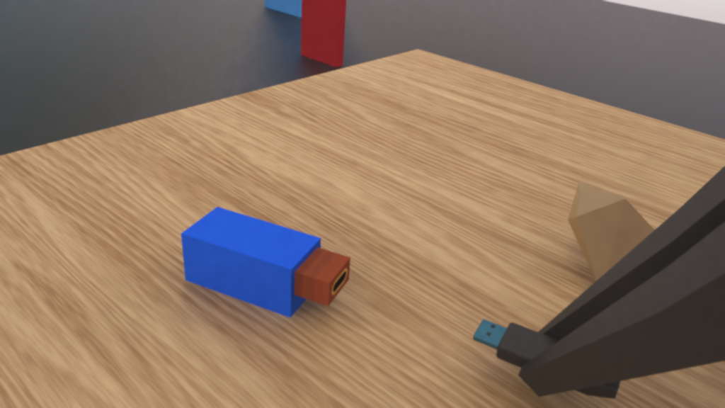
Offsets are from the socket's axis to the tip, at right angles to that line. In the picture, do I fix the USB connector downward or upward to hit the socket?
Fix it upward in the picture.
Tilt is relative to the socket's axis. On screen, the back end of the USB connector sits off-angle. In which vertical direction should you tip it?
Up
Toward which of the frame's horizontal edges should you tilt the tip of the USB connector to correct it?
Toward the bottom edge
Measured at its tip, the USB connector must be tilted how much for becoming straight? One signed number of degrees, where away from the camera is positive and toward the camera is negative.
-4.8°
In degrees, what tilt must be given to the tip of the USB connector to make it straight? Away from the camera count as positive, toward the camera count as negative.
-4.8°
